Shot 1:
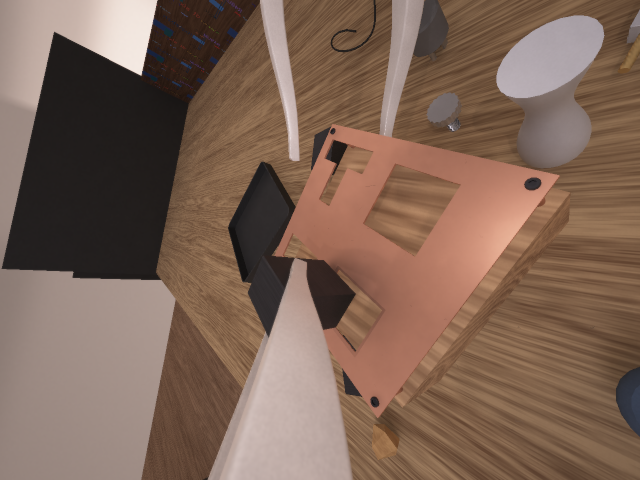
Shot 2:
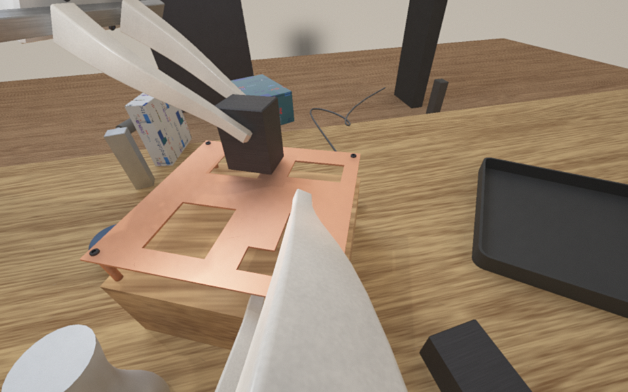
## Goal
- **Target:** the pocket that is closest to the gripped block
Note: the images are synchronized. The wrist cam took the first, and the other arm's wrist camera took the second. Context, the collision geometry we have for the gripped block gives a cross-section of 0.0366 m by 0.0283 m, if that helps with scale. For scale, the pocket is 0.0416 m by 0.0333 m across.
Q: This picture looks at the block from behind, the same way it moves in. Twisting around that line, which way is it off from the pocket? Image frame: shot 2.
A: Clockwise.
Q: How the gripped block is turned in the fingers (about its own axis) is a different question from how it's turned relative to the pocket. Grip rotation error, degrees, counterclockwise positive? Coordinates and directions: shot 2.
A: -2°
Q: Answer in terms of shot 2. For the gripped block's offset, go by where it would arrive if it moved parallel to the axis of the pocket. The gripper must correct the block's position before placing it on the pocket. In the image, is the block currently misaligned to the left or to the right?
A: To the right
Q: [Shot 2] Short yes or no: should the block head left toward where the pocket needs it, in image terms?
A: Yes
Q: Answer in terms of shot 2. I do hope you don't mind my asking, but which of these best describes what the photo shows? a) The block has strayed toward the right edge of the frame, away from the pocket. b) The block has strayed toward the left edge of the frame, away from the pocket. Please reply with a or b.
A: a
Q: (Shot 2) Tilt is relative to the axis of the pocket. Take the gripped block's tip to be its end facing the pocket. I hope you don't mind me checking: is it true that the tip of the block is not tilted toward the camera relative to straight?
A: No
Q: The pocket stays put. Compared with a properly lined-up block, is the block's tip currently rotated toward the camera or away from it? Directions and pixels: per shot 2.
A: The tip is rotated 2° toward the camera.
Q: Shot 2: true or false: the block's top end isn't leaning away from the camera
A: false
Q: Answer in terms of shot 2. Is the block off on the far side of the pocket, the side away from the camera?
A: No
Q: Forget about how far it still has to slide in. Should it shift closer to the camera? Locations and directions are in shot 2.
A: No
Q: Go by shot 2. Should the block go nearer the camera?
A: No
